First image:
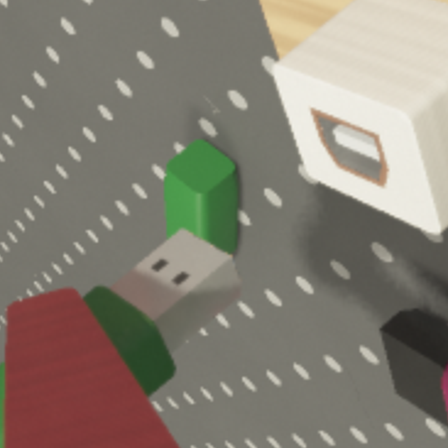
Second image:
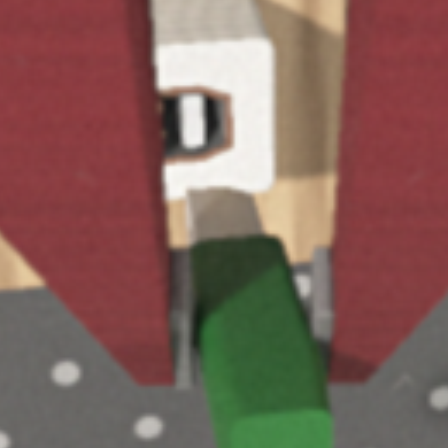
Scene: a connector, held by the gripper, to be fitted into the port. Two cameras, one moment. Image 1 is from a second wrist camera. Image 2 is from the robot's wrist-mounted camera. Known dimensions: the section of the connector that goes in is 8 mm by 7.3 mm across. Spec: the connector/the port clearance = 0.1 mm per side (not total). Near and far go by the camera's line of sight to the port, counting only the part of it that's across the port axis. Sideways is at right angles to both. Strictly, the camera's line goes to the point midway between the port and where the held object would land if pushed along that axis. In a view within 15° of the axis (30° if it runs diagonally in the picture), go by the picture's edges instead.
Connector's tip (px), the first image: (216, 262)
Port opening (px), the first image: (351, 149)
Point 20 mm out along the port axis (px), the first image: (226, 253)
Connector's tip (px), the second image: (219, 217)
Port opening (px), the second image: (194, 124)
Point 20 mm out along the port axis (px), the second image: (216, 209)
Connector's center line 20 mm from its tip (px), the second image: (247, 321)
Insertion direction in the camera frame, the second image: [-0.18, -0.62, 0.76]
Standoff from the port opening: 22 mm
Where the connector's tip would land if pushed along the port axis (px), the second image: (195, 124)
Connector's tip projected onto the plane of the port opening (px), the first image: (352, 149)
